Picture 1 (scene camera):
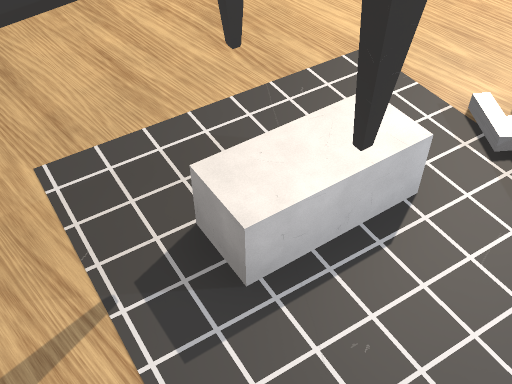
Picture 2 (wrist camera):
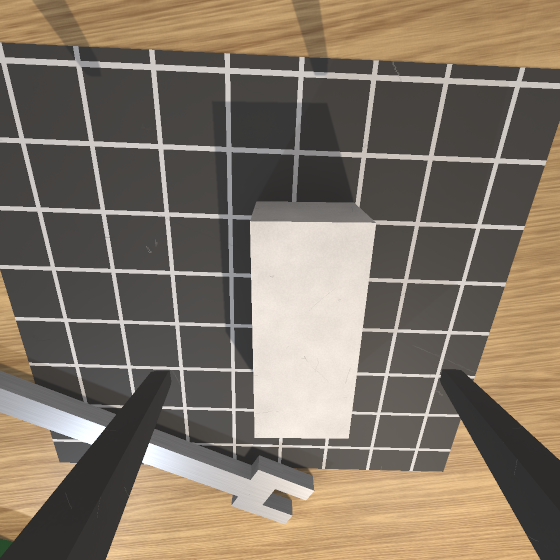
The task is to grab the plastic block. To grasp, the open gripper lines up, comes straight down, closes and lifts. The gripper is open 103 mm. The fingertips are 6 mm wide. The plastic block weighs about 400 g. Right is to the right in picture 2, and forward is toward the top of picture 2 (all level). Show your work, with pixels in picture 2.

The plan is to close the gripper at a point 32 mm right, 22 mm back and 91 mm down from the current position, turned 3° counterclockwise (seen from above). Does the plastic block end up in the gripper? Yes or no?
Open fingertips: [264, 314] and [422, 307]
Their height above the table: 17 mm
Way in: a finger hits the plastic block at [253, 348].
Answer: No
